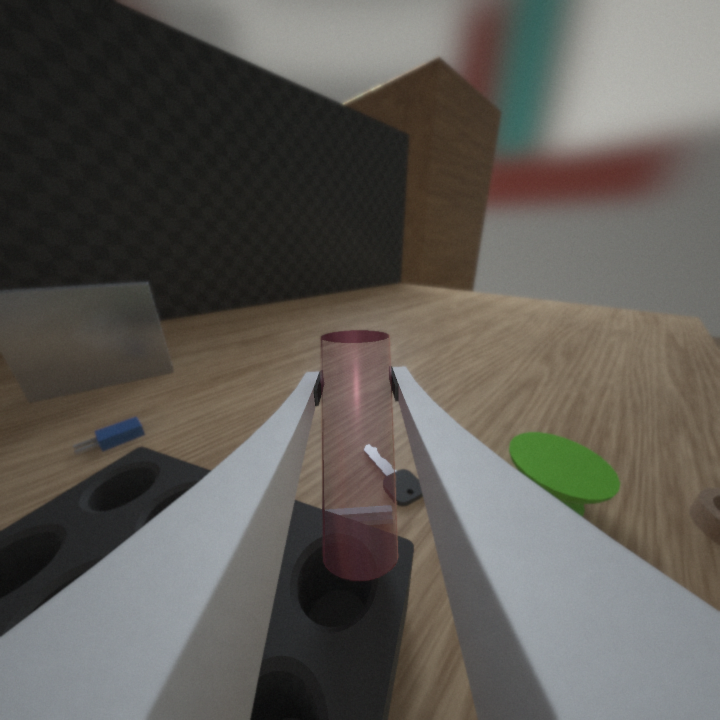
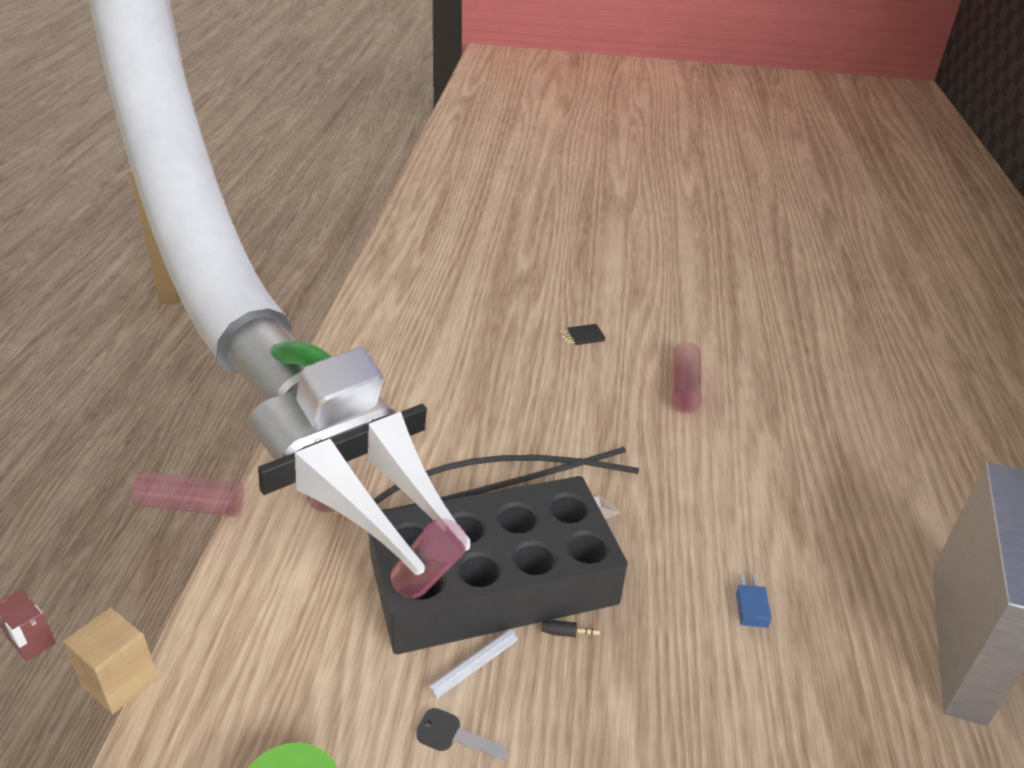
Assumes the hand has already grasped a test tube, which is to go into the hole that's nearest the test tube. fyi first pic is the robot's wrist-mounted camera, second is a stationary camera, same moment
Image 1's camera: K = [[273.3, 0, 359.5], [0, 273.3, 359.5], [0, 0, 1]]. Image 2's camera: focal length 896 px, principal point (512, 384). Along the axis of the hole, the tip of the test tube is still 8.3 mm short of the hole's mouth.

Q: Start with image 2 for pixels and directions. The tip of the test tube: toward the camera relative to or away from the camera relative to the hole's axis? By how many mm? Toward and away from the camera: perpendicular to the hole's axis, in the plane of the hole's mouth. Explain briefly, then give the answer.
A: Image 2: bottom at (410, 578), hole at (422, 580)
Image 1: bottom at (360, 557), hole at (334, 575)
Let g be the gap along the axis, d the offset away from image 2's camera, and s the offset to the right in image 2
s ≈ -6.9 mm
In image 2 it looks 1.7 mm out along the axis: 0.64 g + 0.77 d + 0.01 s = 1.7
In image 1 it looks 3.3 mm out along the axis: 0.49 g - 0.67 d + 0.56 s = 3.3
Solving: g = 8.3 mm, d = -4.6 mm
Final answer: Toward, 4.6 mm
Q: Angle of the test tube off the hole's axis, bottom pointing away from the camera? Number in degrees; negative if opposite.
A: 24
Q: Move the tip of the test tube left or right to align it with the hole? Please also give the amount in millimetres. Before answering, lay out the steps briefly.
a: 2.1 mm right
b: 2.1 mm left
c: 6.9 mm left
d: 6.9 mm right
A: Bottom at (410, 578), hole at (422, 580)
Gap along the axis ≈ 8.3 mm
Pushed straight in, it lands at (410, 588)
Its miss has a component of 12.1 px left
Scale that way ≈ 1.75 px/mm
Offset = 12.1 / 1.75 = 6.9 mm
Final answer: d
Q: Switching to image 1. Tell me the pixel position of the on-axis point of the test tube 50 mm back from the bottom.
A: (356, 393)
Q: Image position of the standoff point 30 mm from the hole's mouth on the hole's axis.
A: (330, 508)
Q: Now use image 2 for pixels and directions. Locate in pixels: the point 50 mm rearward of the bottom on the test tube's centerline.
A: (434, 551)
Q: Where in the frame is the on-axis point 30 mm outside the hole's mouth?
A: (421, 545)
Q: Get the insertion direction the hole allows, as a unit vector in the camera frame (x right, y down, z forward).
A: [-0.04, 0.79, 0.61]
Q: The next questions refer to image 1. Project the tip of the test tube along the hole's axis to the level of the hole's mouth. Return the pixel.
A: (360, 574)
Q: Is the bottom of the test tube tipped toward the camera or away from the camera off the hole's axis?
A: Toward
